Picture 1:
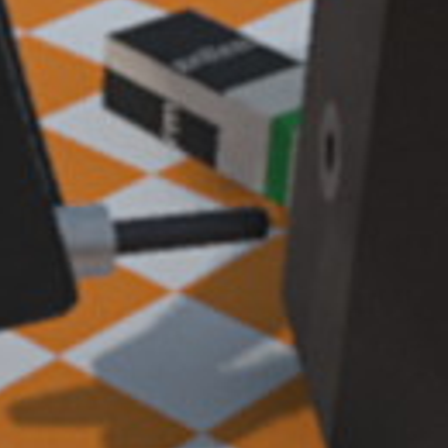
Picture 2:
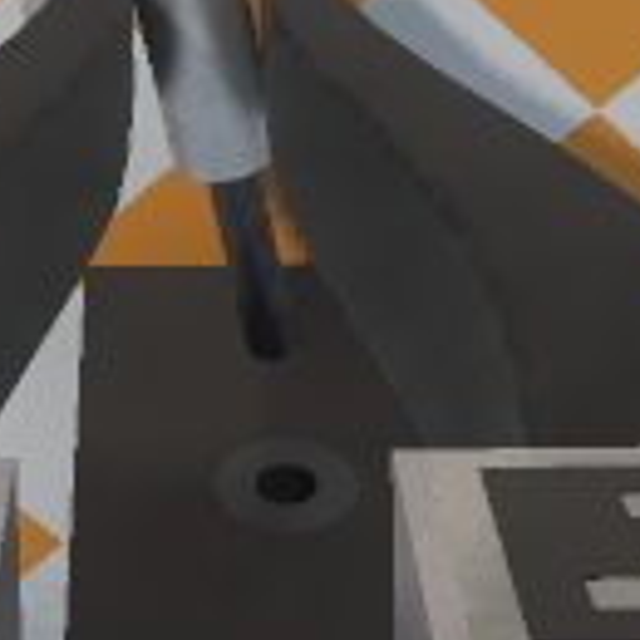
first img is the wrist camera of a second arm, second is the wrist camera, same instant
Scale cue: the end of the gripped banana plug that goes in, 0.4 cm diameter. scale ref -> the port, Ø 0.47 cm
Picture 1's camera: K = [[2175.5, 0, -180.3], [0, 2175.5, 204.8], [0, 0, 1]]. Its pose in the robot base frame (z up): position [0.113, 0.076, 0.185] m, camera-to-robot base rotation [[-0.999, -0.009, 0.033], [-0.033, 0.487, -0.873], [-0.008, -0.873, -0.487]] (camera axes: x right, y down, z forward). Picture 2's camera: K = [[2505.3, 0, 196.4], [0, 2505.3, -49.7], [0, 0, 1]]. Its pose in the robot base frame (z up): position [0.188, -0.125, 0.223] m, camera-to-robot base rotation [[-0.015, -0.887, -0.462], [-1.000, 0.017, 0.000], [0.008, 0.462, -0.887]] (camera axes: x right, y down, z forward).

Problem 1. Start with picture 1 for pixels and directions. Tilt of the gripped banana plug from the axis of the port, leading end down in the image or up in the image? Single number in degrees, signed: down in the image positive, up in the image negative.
-6
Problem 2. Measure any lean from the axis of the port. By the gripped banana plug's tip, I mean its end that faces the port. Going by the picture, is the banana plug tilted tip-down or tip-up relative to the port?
tip-up
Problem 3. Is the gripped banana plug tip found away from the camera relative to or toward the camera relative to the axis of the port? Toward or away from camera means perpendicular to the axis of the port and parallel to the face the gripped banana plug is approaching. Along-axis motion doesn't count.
away
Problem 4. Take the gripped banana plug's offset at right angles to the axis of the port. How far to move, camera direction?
3.6 mm toward the camera.
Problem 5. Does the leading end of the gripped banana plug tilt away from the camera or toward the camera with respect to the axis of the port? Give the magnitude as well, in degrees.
away, 9°
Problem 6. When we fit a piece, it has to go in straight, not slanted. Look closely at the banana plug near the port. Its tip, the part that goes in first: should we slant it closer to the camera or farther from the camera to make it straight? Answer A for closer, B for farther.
A
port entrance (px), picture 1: (330, 151)
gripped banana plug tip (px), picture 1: (266, 222)
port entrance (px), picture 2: (286, 484)
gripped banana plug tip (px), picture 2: (274, 349)
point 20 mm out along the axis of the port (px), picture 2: (286, 261)
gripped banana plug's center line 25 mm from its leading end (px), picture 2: (207, 70)
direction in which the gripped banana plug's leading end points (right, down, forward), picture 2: [0.21, 0.87, 0.44]
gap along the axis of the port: 6.1 mm
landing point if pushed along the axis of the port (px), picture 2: (275, 413)
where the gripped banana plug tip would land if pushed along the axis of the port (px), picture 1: (322, 222)
